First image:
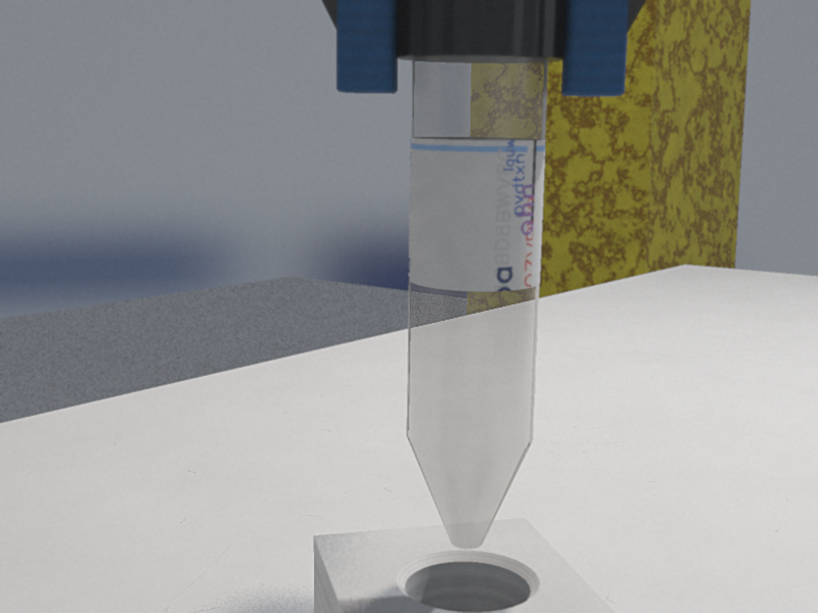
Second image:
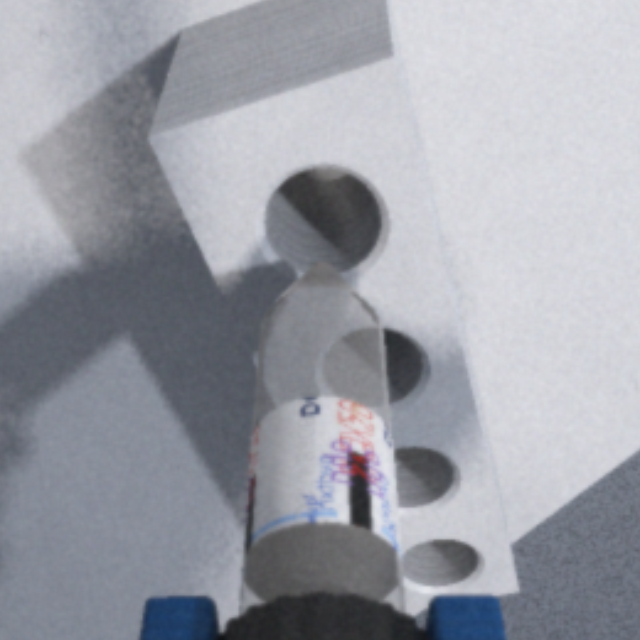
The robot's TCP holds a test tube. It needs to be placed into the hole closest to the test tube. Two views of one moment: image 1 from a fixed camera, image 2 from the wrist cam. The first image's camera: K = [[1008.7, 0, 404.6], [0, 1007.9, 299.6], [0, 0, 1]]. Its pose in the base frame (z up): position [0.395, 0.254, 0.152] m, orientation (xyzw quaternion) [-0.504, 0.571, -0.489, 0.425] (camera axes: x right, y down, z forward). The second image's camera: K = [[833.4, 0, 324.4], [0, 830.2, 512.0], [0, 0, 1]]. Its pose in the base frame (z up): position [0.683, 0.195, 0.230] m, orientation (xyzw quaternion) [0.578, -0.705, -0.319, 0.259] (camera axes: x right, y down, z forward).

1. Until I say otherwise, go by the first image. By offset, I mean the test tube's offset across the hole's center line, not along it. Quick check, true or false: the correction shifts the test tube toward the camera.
False
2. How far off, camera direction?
5.0 mm too close to the camera.
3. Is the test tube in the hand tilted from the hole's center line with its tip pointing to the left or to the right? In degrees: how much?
0.5 degrees left
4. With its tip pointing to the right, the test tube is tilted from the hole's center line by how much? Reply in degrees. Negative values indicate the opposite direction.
-0.5
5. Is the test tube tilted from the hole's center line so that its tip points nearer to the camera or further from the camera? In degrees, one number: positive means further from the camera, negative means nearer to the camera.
1.3
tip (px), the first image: (466, 542)
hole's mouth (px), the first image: (467, 579)
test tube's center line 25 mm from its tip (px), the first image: (469, 423)
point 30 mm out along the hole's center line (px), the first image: (470, 439)
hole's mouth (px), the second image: (322, 228)
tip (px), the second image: (321, 274)
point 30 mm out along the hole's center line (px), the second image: (321, 308)
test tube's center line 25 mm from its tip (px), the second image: (321, 347)
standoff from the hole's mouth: 10.1 mm
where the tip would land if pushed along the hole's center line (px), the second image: (321, 249)
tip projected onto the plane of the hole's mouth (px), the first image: (465, 589)
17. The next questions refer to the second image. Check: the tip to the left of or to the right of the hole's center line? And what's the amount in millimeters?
0.3 mm left
